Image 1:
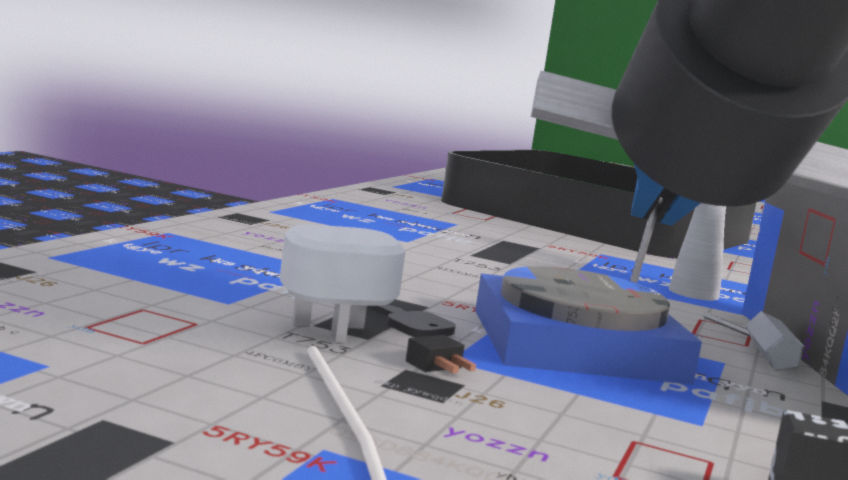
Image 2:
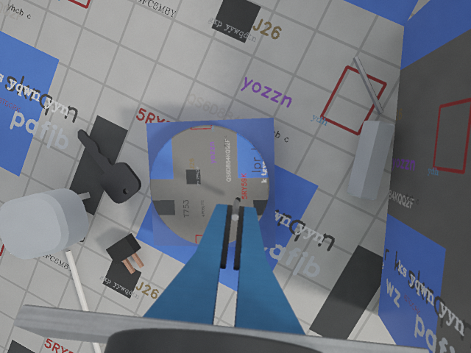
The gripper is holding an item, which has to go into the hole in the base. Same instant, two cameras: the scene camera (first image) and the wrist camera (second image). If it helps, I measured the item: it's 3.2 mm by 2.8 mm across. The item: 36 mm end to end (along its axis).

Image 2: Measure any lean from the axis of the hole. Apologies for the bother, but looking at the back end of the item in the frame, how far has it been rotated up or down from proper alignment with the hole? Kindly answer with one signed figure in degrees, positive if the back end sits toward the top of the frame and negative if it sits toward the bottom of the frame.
+2°
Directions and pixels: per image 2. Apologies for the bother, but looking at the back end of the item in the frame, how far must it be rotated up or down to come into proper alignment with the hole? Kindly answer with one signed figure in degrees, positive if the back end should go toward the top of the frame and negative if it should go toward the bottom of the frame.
-2°
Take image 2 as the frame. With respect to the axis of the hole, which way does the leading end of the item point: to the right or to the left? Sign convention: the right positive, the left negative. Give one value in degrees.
-7
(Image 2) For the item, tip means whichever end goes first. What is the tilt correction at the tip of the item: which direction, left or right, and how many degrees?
Right, 7°
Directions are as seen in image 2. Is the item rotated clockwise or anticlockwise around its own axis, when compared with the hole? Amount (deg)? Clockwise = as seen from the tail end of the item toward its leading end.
Can't tell exactly from this view: probably between 21° clockwise and 20° anticlockwise. I'd look again from closer, or from another side.
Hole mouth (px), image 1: (630, 296)
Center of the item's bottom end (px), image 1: (633, 281)
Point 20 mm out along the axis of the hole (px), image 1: (639, 249)
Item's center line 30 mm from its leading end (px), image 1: (654, 211)
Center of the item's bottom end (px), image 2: (236, 202)
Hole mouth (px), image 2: (237, 199)
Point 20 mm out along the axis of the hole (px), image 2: (232, 207)
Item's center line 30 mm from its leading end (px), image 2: (235, 214)
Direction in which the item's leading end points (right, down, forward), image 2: [0.02, -0.09, 1.00]
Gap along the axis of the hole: 6.2 mm
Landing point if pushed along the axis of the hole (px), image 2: (237, 199)
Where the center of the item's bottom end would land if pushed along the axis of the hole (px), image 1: (630, 296)
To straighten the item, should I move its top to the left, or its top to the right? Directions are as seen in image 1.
Top to the left
